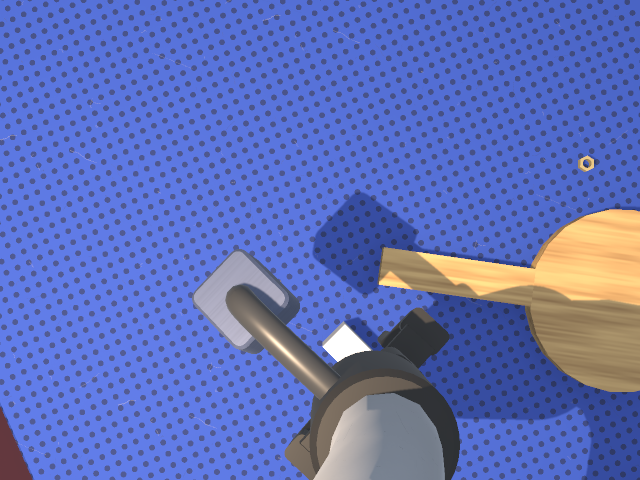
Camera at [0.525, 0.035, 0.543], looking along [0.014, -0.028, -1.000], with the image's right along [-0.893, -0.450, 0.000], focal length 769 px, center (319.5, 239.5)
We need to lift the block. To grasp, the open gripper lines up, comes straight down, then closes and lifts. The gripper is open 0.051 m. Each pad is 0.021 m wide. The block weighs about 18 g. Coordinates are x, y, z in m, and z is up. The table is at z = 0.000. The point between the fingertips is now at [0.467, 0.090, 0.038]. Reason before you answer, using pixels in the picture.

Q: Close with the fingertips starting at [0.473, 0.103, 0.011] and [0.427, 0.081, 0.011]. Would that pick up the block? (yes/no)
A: Open fingertips: [343, 385] and [417, 386]
Their height above the table: 0.011 m
Way in: clear.
The fingers overlap it by 0.017 m from their tips.
They only catch its edge, so the first finger pushes it aside.
Answer: no
